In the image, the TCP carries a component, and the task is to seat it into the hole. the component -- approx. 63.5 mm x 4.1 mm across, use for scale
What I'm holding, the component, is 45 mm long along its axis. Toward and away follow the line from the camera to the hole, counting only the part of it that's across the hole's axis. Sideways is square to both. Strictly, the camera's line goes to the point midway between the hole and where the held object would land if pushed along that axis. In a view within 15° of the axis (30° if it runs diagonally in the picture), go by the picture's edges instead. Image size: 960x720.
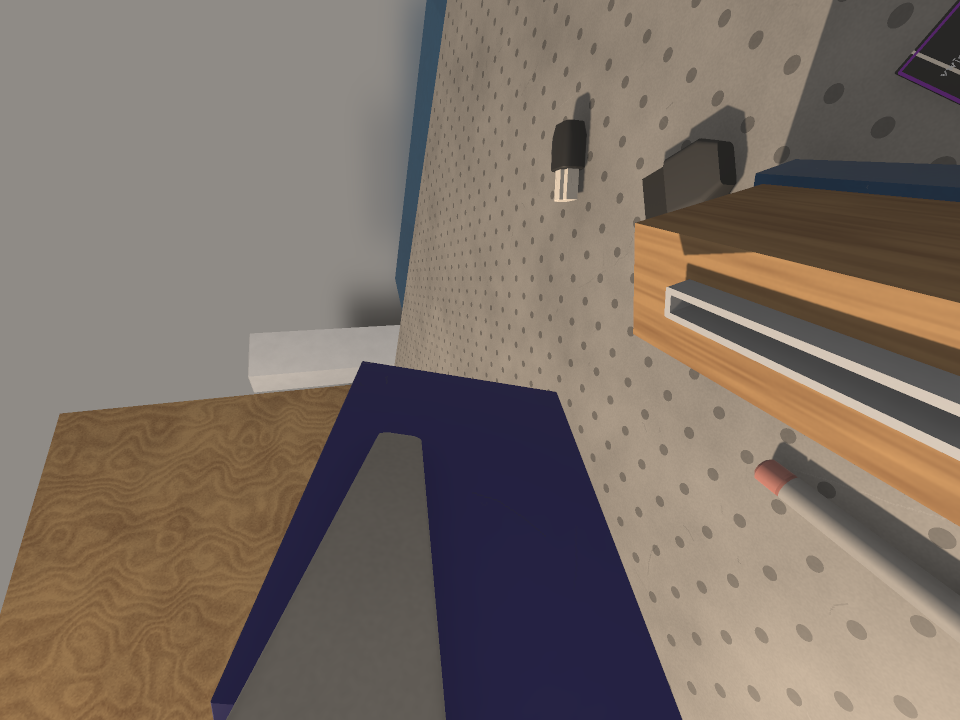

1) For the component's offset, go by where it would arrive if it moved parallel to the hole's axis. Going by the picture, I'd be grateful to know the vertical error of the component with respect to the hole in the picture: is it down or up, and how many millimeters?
Down, 7 mm
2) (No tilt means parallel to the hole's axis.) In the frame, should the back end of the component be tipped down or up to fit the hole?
down
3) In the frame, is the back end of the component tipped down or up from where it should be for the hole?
up
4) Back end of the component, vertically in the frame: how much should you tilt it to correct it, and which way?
28°, down
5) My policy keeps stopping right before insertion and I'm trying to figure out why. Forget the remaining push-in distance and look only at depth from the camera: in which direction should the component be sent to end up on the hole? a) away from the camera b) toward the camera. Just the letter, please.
b
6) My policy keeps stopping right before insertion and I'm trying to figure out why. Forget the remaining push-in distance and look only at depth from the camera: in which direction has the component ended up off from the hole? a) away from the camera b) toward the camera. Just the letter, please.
a
